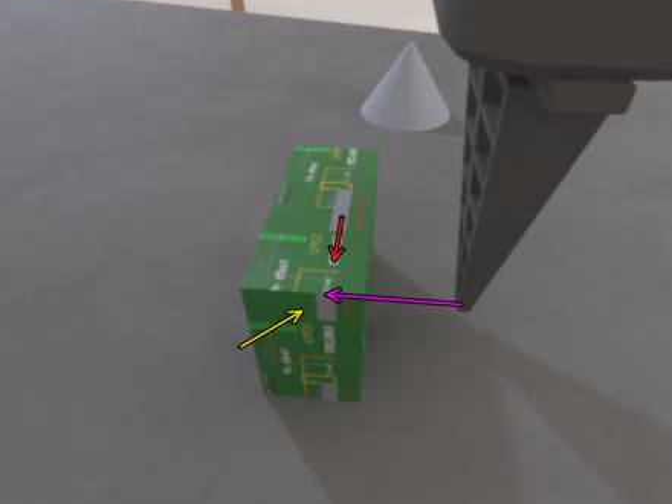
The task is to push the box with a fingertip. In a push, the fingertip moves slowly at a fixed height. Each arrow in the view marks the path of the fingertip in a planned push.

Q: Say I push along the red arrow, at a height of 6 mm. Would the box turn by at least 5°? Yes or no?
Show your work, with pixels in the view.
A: The push goes from [342, 217] to [334, 259].
In the view, it goes mostly down.
The center of mass is at [325, 263]. Projected to the push's height, it's at [326, 301].
The push's line passes through the center of mass.
Pushing down, through the center of mass, slides it with almost no turn.
Answer: No
